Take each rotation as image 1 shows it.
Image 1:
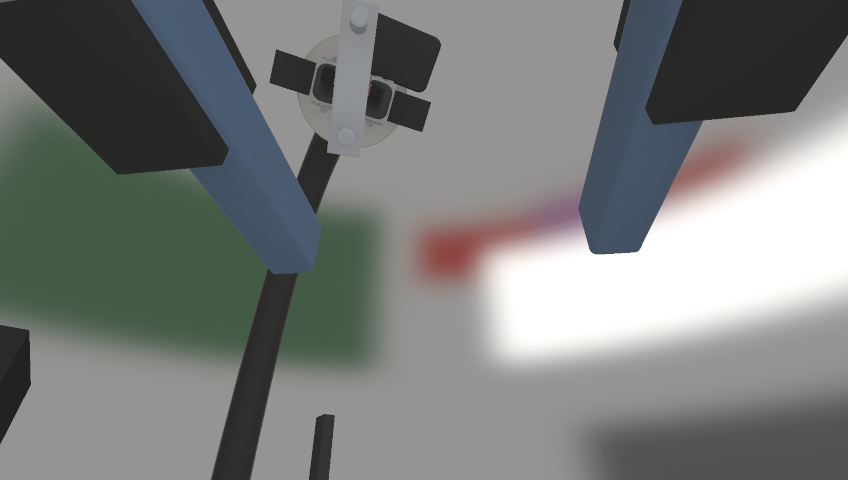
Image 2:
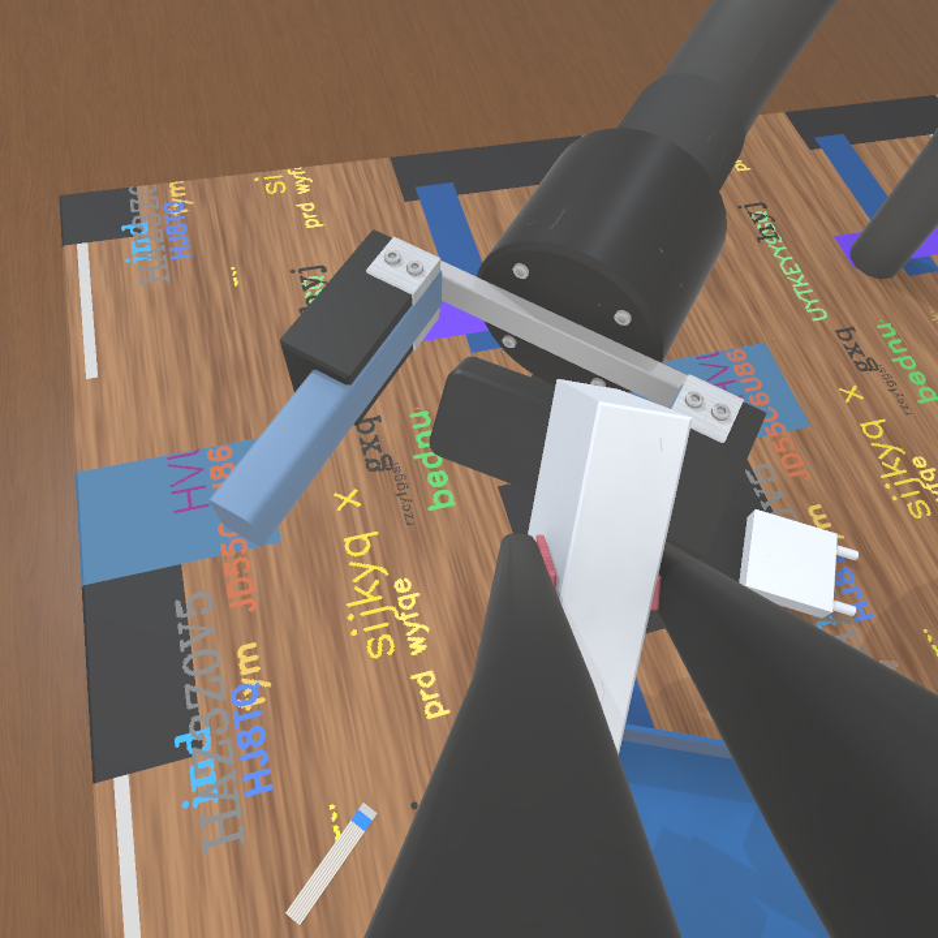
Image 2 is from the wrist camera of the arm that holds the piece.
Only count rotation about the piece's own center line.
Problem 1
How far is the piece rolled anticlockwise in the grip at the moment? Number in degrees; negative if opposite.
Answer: 8
